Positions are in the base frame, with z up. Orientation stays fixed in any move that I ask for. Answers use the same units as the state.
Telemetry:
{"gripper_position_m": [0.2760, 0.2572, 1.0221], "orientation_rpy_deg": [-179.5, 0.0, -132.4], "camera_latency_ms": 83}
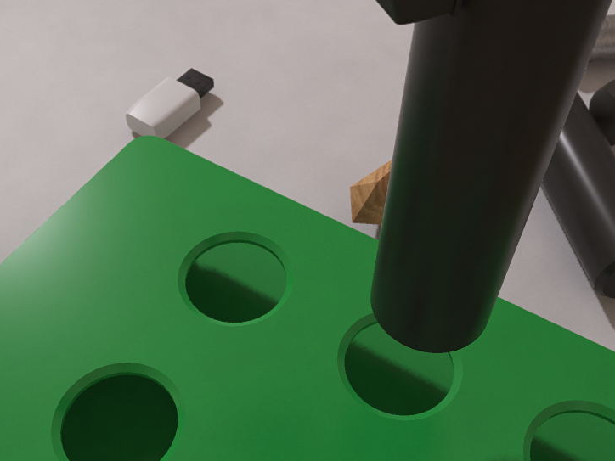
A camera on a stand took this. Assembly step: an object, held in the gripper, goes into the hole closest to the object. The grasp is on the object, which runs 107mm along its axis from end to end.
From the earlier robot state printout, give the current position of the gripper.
[0.2760, 0.2572, 1.0221]
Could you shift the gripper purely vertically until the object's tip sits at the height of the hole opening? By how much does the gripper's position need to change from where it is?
[0.0000, 0.0000, -0.0324]
